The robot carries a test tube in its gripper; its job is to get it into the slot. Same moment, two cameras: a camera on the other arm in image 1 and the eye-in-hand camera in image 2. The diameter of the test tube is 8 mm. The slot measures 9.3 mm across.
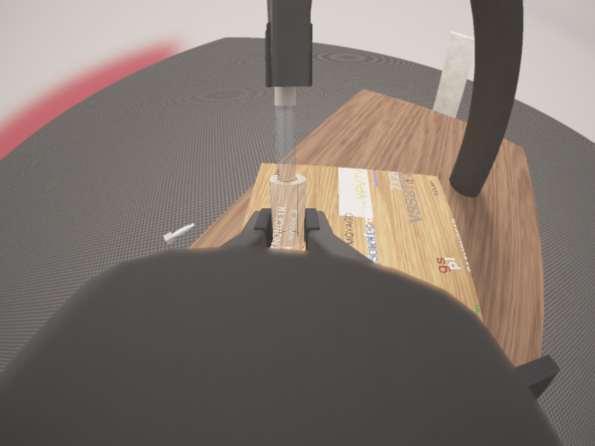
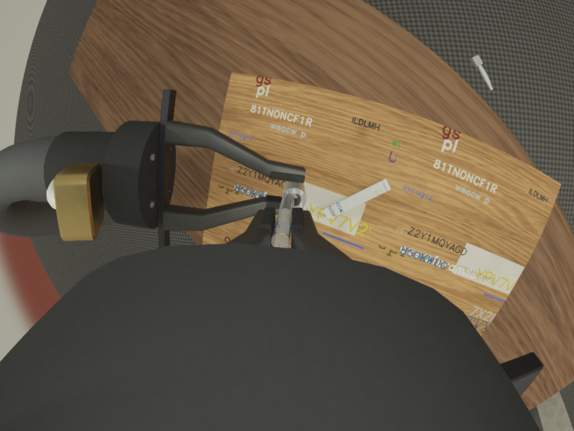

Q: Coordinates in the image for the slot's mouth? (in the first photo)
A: [287, 178]
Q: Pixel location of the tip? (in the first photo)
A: [286, 181]
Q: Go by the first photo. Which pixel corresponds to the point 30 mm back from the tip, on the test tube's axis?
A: [285, 111]
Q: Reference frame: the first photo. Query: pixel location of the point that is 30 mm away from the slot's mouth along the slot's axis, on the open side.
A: [286, 110]
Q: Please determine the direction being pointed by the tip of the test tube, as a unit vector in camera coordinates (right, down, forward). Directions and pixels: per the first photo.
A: [0.00, 0.87, 0.50]
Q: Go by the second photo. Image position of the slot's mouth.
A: [294, 199]
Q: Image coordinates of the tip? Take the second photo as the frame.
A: [288, 198]
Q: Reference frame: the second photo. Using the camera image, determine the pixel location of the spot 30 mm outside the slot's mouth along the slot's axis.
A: [293, 215]
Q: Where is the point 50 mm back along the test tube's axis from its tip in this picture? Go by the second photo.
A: [282, 227]
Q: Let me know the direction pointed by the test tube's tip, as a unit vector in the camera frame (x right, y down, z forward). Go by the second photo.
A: [0.05, -0.33, 0.94]
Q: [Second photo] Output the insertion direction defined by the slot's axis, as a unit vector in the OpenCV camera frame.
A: [0.02, -0.34, 0.94]
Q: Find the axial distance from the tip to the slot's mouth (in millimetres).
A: 0 mm
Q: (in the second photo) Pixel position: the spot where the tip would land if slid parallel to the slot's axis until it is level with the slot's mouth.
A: [288, 198]
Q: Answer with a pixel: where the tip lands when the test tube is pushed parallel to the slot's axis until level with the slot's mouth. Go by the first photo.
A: [286, 181]
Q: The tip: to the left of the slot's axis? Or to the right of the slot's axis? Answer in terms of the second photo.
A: left
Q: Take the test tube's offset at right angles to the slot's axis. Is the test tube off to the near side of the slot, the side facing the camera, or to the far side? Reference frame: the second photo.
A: near
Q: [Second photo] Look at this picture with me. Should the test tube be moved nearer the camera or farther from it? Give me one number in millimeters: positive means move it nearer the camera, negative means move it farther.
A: -1 mm
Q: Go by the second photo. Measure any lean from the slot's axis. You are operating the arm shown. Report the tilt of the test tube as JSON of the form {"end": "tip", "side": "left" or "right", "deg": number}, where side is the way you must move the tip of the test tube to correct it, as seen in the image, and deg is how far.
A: {"end": "tip", "side": "left", "deg": 2}
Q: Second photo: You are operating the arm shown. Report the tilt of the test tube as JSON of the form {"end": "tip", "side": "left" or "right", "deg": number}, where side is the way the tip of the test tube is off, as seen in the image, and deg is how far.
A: {"end": "tip", "side": "right", "deg": 2}
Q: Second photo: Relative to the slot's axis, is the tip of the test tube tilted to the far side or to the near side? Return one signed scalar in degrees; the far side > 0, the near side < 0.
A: 0
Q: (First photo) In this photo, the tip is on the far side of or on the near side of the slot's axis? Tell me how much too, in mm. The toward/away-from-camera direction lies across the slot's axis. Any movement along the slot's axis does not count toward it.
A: near side, 4 mm
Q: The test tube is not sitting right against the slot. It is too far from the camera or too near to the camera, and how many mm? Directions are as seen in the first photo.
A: Too near to the camera, by 4 mm.
